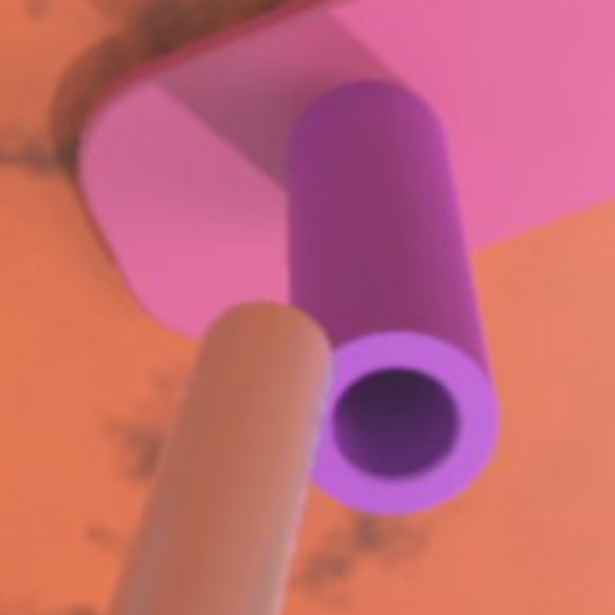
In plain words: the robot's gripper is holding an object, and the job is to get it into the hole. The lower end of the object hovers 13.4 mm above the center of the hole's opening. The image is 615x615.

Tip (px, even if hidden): (266, 358)
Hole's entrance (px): (393, 425)
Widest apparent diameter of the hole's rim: 127 px
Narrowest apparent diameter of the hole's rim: 110 px
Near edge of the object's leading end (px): (262, 306)
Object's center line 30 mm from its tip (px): (205, 571)
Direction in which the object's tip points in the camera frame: [0.17, -0.56, 0.81]
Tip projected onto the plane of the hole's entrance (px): (266, 280)
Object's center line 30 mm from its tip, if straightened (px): (265, 578)

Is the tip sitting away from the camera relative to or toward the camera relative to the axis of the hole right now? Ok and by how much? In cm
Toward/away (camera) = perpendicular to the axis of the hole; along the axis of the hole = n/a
Toward, 1.39 cm

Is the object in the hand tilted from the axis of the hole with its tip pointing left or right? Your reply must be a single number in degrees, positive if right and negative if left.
7

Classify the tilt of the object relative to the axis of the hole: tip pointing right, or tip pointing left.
Right

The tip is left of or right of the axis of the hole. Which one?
Left

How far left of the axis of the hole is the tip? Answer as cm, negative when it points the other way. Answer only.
0.97

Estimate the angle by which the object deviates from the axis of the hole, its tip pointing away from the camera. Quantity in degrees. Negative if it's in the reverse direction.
1
